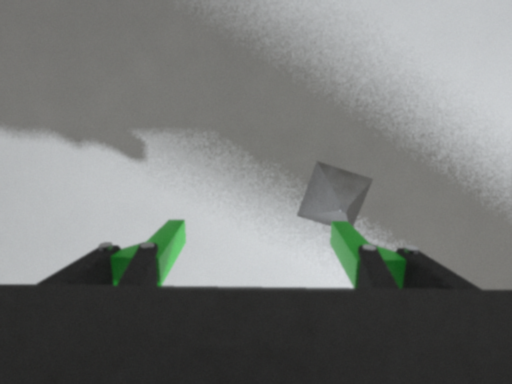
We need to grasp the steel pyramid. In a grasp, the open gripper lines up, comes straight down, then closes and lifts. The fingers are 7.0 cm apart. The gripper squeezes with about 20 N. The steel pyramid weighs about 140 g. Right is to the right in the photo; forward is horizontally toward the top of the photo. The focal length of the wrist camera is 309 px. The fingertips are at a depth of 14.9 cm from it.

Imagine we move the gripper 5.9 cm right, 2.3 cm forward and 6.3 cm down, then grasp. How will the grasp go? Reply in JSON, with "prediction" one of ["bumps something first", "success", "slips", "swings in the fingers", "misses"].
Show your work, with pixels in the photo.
Open fingertips: [294, 163] and [400, 164]
Their height above the table: 1.6 cm
Way in: clear.
Between the pads: nothing. They close 0.9 cm to the side of it.
Answer: {"prediction": "misses"}

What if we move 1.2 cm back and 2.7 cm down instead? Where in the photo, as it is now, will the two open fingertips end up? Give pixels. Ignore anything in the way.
[197, 232] and [318, 233]

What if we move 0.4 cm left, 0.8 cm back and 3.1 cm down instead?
[191, 225] and [310, 226]
